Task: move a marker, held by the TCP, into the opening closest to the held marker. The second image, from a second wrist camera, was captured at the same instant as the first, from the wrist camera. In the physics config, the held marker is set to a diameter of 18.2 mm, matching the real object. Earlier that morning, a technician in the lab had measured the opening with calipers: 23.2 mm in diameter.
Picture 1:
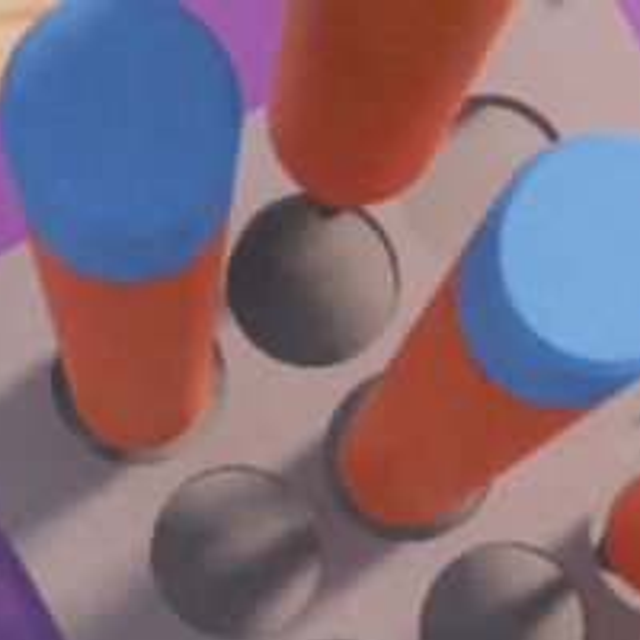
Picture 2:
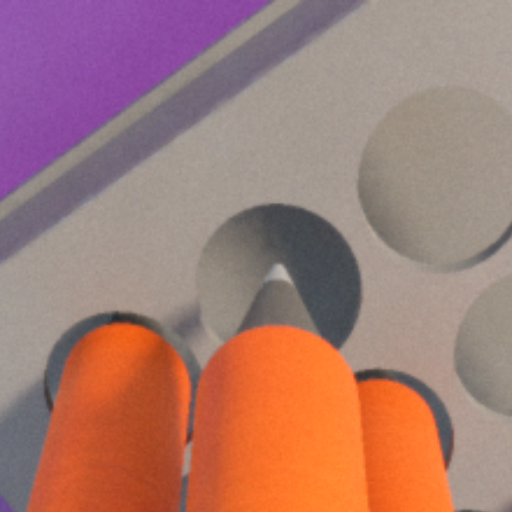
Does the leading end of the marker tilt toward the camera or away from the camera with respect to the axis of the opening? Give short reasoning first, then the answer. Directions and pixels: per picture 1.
If it were straight, the marker would be seen about 19° from end-on
It's seen about 16° from end-on
Its tail end leans 19 - 16 = 3° toward the camera, so its leading end points away from the camera
Final answer: away
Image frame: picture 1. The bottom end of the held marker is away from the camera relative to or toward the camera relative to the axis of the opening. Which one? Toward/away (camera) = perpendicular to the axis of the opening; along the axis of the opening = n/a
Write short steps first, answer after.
Picture 1: leading end at (321, 216), opening at (312, 280)
Picture 2: leading end at (277, 270), opening at (278, 292)
Let g be the gap along the axis, d the offset away from picture 1's camera, and s the offset to the right in picture 1
s ≈ -1.6 mm
In picture 1 it looks 7.6 mm out along the axis: 0.29 g + 0.96 d + 0.01 s = 7.6
In picture 2 it looks -2.6 mm out along the axis: 0.34 g - 0.91 d + 0.26 s = -2.6
Solving: g = 8.2 mm, d = 5.5 mm
Final answer: away
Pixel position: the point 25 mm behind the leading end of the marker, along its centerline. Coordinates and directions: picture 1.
(342, 153)
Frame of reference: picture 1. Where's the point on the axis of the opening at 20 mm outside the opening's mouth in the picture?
(329, 232)
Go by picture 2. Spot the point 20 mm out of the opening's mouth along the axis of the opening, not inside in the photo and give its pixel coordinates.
(279, 349)
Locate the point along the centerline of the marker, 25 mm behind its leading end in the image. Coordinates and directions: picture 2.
(277, 356)
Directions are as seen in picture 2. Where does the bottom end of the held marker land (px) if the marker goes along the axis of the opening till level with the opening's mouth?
(277, 249)
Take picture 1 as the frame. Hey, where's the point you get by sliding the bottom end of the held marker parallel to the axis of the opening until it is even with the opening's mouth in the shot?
(314, 236)
